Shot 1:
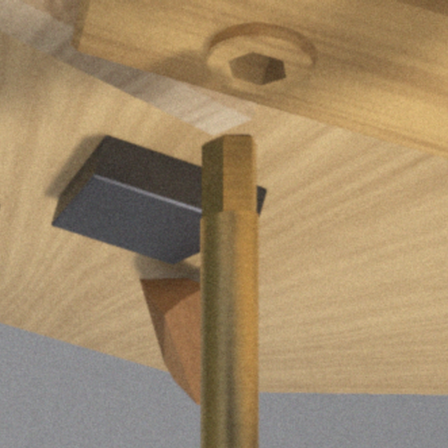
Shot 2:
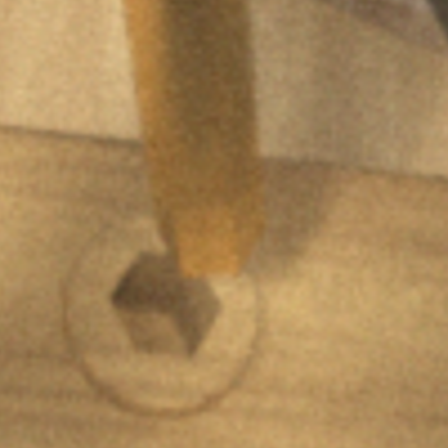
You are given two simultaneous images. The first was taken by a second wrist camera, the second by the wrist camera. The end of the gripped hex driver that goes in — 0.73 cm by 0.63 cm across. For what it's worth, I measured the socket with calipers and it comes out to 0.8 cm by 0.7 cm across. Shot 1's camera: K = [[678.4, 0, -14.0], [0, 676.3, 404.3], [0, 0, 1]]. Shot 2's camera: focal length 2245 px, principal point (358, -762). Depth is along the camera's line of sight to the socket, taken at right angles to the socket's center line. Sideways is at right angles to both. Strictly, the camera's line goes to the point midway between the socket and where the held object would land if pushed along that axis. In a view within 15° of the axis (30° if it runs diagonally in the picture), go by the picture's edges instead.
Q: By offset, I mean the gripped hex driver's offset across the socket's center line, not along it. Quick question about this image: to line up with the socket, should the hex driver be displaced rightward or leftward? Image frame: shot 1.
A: It should be displaced rightward.
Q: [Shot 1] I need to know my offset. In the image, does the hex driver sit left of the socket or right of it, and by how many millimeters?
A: Left of it, 1 mm
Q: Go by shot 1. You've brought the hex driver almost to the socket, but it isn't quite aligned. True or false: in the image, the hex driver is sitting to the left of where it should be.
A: True
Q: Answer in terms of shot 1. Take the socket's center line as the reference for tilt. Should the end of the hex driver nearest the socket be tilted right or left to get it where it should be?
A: right
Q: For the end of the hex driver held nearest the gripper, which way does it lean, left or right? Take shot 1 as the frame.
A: right
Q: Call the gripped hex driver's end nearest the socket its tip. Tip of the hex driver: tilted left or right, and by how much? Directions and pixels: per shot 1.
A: Left by 16°
